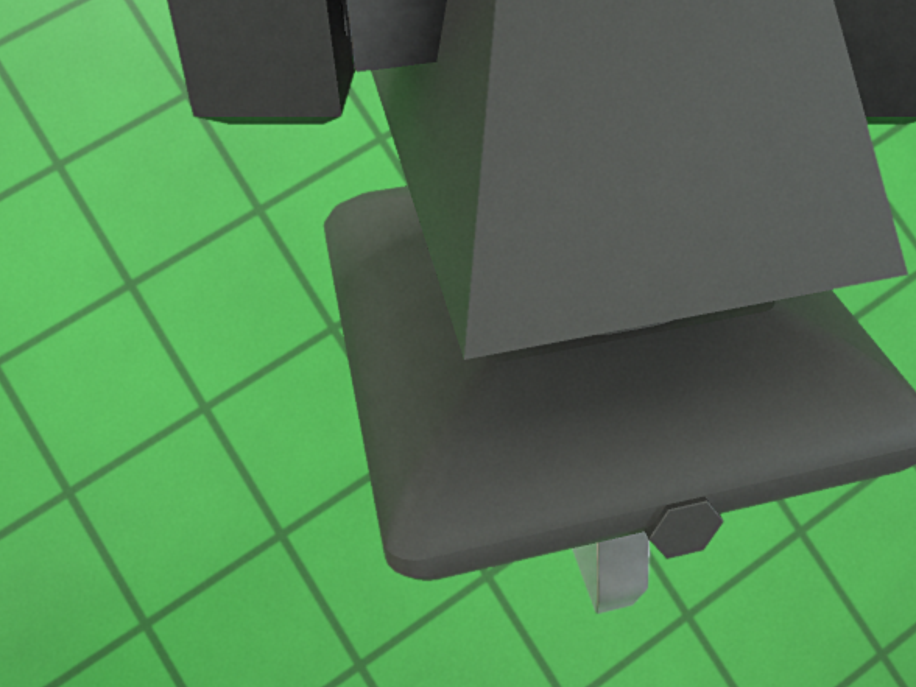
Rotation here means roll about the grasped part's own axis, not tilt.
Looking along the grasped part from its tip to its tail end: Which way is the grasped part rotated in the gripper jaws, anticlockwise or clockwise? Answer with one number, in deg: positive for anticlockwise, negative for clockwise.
-16
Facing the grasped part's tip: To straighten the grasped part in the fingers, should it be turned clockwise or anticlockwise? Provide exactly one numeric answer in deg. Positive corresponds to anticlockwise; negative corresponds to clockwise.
16
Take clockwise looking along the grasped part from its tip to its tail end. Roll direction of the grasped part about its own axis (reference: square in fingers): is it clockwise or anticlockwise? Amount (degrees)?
clockwise, 16 degrees
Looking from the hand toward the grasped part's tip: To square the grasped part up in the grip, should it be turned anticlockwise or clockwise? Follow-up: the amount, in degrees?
clockwise, 16 degrees
